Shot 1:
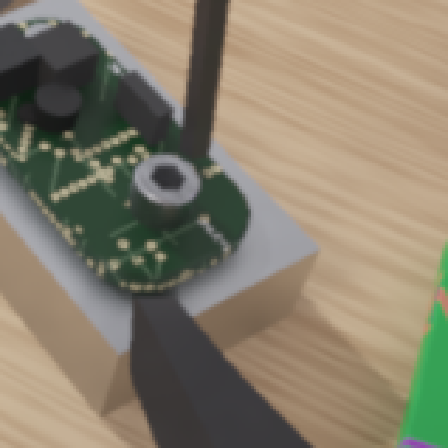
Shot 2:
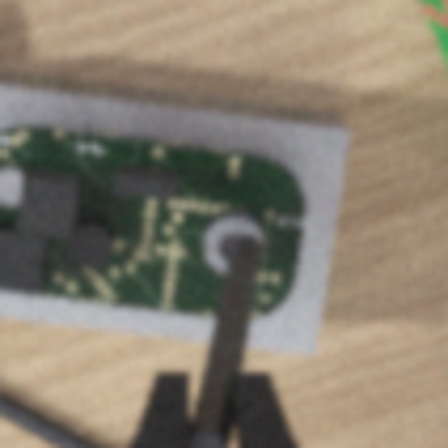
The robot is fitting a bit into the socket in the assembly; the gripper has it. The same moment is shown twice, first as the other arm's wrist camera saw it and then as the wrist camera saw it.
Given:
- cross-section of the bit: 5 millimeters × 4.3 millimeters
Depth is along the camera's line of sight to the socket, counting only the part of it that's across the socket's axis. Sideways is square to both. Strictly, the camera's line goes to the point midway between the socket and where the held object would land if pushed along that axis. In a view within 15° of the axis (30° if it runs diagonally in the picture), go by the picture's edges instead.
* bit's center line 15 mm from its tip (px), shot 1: [203, 78]
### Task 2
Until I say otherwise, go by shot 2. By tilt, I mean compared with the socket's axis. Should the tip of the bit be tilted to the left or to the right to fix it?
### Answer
The tip should be tilted to the left.
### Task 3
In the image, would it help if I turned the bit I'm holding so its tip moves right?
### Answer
No
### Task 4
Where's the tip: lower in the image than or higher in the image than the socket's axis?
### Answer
higher
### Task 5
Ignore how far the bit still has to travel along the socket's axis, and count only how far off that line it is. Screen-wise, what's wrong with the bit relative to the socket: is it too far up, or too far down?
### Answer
It's too far up on the screen.
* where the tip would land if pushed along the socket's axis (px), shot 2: [246, 235]
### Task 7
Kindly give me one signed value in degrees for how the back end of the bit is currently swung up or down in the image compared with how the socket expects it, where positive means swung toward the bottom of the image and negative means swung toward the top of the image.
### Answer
+4°
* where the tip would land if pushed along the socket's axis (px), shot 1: [185, 179]
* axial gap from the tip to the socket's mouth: 7 mm
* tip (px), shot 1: [195, 148]
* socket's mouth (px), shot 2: [234, 247]
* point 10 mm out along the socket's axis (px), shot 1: [180, 135]
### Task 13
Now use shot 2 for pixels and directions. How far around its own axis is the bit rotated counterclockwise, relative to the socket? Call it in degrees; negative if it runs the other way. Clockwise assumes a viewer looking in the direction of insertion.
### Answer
+8
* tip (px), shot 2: [247, 247]
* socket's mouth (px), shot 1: [168, 177]
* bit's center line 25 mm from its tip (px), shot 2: [236, 304]
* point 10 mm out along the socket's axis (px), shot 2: [236, 264]
